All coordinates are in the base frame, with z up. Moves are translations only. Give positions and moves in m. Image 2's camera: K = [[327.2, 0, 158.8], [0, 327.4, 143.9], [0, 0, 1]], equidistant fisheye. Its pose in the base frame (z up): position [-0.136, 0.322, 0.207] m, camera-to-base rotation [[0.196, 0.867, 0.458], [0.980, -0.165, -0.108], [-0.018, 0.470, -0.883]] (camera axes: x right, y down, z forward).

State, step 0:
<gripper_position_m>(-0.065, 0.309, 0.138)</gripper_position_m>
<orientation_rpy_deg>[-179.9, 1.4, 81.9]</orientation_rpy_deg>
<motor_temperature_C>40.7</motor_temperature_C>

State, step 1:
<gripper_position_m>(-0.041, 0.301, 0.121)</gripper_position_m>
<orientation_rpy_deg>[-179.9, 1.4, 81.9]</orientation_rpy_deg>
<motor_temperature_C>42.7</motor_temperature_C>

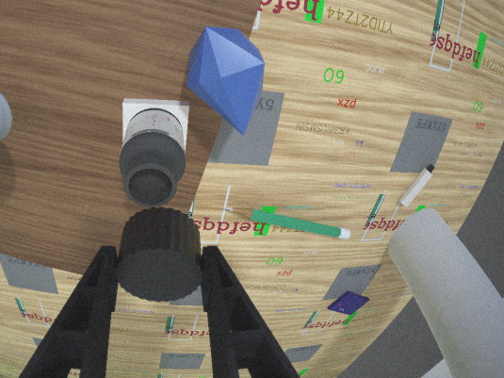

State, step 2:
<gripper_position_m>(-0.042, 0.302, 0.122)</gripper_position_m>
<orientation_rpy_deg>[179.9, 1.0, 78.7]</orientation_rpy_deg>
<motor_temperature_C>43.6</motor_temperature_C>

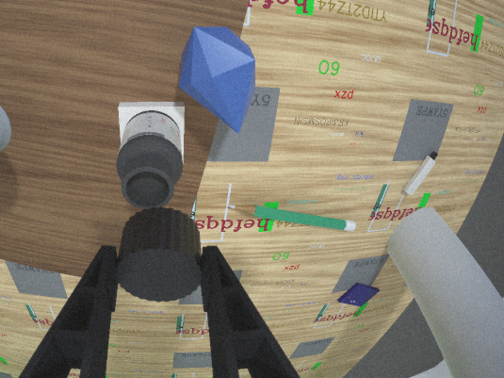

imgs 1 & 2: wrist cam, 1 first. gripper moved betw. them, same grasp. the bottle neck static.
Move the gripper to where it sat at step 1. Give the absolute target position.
(-0.041, 0.301, 0.121)
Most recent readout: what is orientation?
[179.9, 1.0, 78.7]
